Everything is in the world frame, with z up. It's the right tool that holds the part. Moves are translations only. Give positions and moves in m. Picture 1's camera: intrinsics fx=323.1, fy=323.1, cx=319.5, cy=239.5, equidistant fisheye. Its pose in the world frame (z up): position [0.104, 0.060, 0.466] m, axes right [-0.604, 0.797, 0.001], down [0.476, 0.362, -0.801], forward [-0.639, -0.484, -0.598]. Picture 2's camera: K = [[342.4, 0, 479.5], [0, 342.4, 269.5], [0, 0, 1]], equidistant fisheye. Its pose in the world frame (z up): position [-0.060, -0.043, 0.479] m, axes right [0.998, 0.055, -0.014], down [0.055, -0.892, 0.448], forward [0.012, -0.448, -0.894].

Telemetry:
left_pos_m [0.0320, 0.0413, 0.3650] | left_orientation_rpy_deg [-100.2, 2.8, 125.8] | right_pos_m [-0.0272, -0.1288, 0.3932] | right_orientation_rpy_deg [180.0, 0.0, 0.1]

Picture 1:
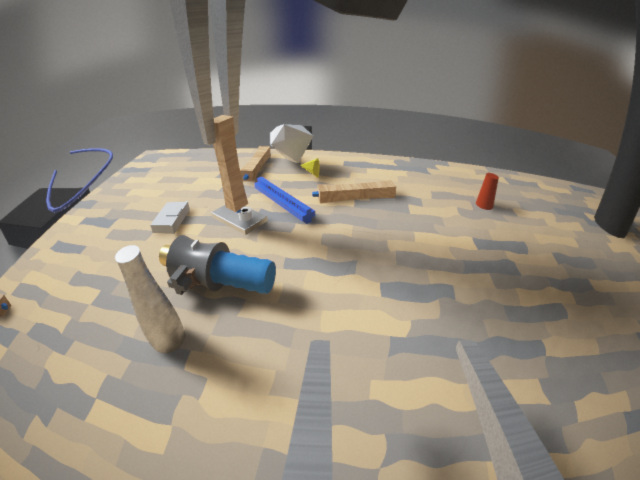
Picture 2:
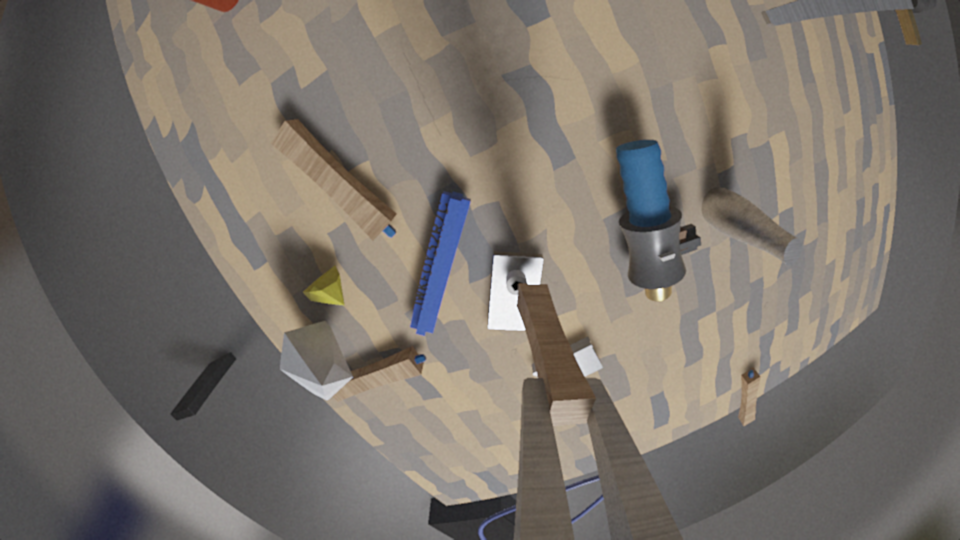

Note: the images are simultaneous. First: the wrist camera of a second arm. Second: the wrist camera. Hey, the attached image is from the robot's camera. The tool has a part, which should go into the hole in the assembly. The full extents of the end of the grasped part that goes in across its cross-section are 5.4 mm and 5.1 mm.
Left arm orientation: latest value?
[-100.2, 2.8, 125.8]
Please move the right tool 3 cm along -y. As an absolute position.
[-0.0272, -0.1588, 0.3932]
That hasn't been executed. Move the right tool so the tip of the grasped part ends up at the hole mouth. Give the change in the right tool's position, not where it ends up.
[-0.0063, 0.0006, -0.0014]
